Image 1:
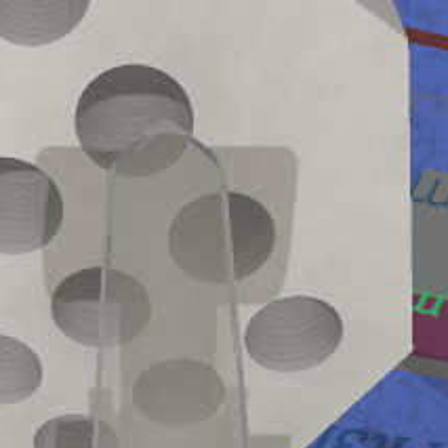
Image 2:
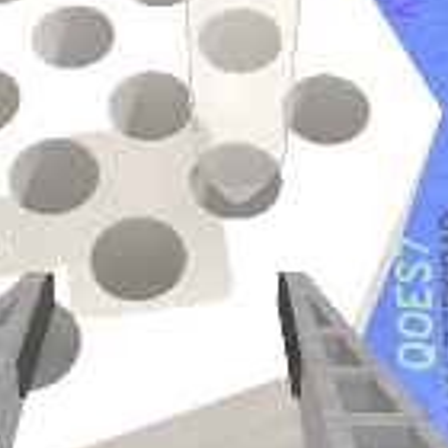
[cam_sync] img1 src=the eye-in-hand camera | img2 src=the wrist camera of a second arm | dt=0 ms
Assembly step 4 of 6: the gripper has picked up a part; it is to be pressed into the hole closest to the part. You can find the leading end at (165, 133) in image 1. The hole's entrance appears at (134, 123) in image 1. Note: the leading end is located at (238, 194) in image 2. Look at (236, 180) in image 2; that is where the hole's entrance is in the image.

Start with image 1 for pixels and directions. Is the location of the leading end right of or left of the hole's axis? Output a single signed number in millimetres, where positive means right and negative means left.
+6.5
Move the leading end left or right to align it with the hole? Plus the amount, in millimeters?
Left, 6.5 mm
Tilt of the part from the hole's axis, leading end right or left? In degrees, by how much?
0°
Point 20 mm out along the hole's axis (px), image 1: (133, 175)
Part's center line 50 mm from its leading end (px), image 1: (168, 282)
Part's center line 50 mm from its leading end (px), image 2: (241, 69)
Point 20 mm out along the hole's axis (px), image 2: (237, 136)
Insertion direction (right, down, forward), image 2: [0.02, 0.50, 0.86]
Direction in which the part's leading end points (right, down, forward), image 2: [0.02, 0.51, 0.86]
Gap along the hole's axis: 3.1 mm
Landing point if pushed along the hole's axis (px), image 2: (238, 200)
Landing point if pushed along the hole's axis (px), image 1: (165, 125)
